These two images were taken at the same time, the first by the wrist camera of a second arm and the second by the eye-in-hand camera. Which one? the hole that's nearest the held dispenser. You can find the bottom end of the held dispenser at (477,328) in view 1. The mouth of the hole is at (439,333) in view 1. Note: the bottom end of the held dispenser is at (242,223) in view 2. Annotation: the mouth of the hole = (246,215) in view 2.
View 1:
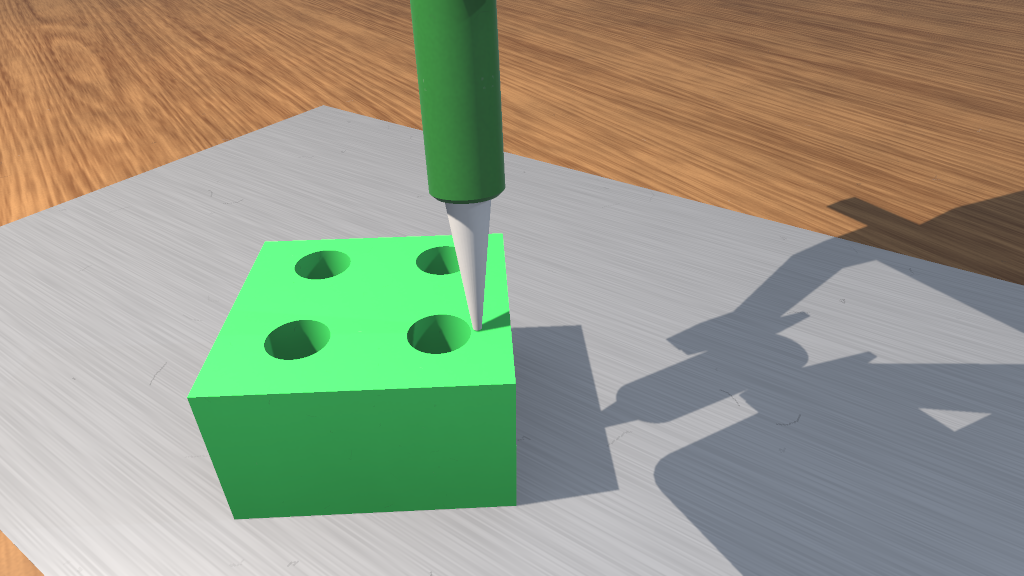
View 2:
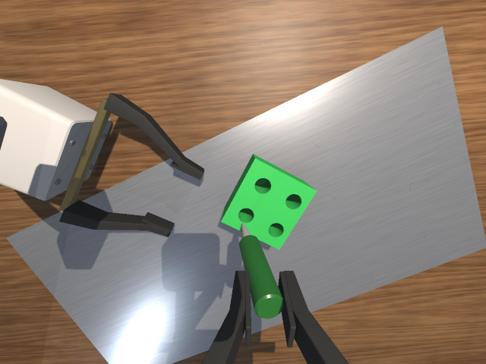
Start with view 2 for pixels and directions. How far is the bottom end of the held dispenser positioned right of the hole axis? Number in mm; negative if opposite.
-3
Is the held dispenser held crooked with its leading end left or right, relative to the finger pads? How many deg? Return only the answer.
left, 9 deg
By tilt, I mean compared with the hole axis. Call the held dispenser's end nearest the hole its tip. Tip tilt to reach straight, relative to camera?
3° away from the camera.
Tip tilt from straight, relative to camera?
3° toward the camera.
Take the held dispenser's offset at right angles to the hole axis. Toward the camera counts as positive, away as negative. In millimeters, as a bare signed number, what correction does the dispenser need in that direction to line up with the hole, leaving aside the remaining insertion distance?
8
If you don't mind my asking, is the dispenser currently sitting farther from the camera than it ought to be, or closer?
farther
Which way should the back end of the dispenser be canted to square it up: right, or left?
It should be canted left.
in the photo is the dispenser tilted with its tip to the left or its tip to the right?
left
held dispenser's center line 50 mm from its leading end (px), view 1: (459,87)
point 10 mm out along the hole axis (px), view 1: (435,295)
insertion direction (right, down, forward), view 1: [0.01, 0.82, 0.57]
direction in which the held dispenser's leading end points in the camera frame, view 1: [0.05, 0.90, 0.43]
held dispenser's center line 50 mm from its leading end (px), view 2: (254,261)
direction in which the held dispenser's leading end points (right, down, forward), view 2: [-0.16, -0.29, 0.95]
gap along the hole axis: 0 mm
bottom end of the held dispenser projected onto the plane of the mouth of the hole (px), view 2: (242,223)
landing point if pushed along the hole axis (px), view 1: (477,329)
